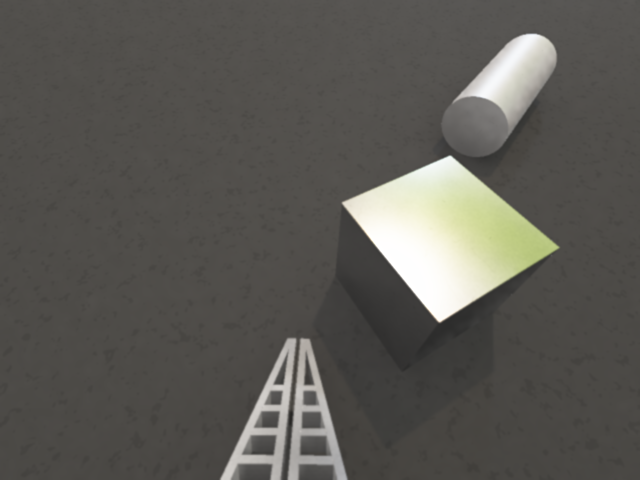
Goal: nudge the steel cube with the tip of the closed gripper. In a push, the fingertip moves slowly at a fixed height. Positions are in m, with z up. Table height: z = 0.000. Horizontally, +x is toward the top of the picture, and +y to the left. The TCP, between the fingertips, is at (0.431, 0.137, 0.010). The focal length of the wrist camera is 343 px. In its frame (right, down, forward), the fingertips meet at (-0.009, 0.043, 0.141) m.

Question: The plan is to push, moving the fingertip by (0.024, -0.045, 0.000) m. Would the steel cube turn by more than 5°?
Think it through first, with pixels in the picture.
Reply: The push goes from (298, 344) to (399, 292).
In the picture, it goes mostly right.
The center of mass is at (426, 264). Projected to the push's height, it's at (416, 284).
The push's line passes through the center of mass.
Pushing right, through the center of mass, slides it with almost no turn.
Answer: No

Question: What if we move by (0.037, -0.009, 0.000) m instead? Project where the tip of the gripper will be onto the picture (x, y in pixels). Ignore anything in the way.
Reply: (321, 267)
